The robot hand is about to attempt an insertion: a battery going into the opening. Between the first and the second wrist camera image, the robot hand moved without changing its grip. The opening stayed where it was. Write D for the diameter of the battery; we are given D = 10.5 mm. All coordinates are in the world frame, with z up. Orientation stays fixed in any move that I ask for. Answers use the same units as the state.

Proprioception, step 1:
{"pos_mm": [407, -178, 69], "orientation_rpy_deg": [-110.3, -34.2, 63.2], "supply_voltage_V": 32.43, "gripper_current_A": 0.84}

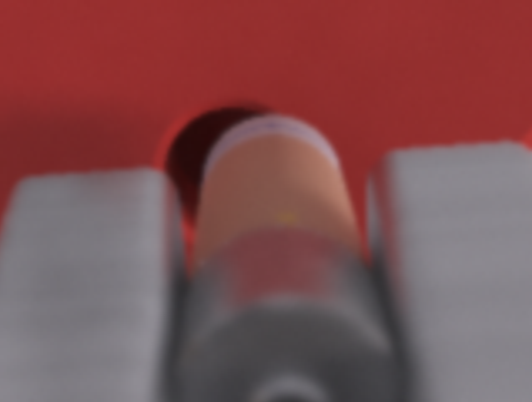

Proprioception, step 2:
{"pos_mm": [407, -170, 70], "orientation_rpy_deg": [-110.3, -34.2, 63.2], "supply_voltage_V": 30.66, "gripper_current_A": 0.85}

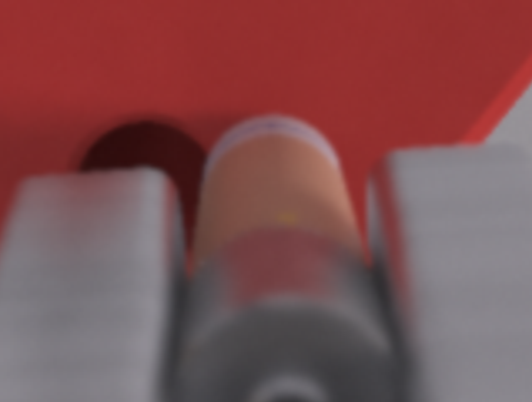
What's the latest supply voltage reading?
30.66 V
